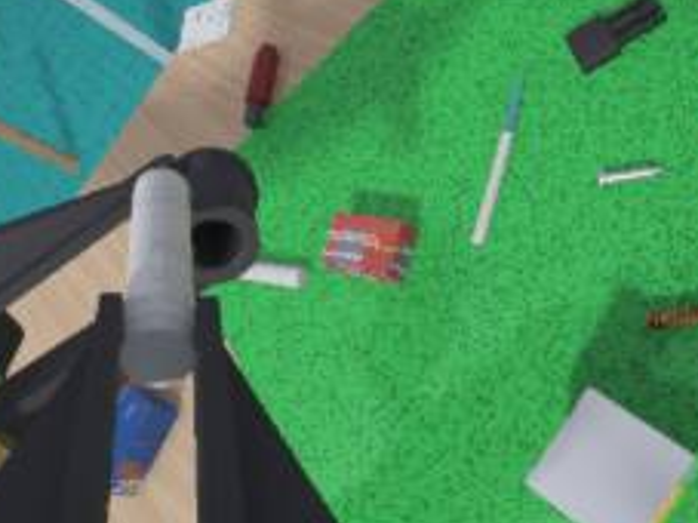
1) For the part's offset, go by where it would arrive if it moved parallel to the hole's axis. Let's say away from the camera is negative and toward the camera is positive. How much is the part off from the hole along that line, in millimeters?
+12 mm
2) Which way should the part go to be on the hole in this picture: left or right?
right
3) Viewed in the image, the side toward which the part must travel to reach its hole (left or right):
Right
